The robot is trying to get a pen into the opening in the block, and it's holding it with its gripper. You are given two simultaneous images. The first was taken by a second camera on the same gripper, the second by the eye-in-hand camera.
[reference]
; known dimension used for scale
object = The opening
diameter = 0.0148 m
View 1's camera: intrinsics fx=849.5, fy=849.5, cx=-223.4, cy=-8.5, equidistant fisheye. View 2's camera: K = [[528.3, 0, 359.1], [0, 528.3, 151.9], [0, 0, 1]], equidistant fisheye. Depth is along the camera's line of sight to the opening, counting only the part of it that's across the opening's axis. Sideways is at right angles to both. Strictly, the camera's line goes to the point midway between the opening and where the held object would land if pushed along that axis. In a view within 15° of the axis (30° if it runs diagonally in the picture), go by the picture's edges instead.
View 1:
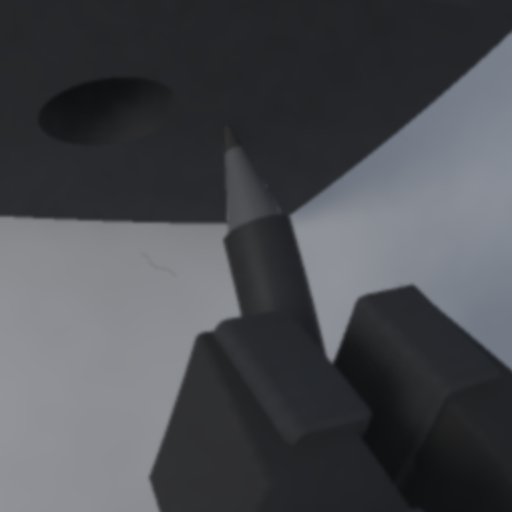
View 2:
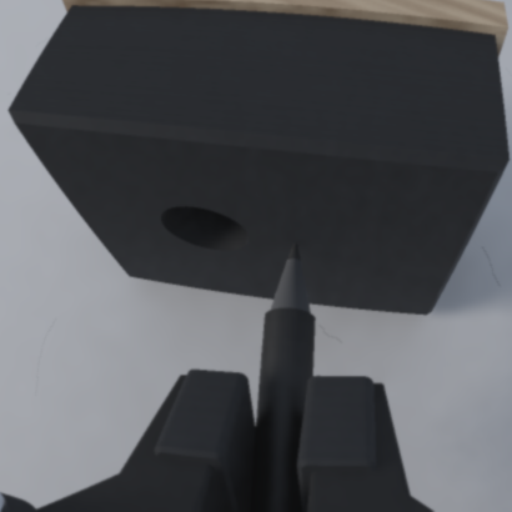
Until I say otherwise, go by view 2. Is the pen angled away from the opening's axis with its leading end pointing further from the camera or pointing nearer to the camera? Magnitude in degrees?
5.3° further
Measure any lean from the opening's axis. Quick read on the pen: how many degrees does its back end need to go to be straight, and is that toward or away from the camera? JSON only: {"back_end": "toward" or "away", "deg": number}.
{"back_end": "away", "deg": 5.3}
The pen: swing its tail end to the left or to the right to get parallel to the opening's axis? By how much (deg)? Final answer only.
3.8° left
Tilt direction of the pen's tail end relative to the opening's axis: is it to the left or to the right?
Right
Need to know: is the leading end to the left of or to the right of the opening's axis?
Right
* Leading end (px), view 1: [226, 127]
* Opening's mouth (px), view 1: [108, 113]
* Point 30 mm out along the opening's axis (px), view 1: [130, 408]
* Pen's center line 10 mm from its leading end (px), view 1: [251, 209]
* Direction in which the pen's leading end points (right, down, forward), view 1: [0.00, -0.77, 0.64]
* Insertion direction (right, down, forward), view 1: [0.09, -0.81, 0.58]
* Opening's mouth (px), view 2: [204, 229]
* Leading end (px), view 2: [295, 244]
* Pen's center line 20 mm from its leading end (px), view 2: [287, 366]
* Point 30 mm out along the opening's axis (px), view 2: [162, 414]
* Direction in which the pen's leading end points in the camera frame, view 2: [0.00, -0.77, 0.64]
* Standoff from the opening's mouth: 0.2 mm
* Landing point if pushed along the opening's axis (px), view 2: [295, 243]
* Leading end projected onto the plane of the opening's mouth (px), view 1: [226, 125]
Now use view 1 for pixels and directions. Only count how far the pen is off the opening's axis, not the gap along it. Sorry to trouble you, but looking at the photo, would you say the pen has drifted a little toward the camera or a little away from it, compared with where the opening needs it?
away
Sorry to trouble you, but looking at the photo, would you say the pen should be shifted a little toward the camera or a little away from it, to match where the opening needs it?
toward
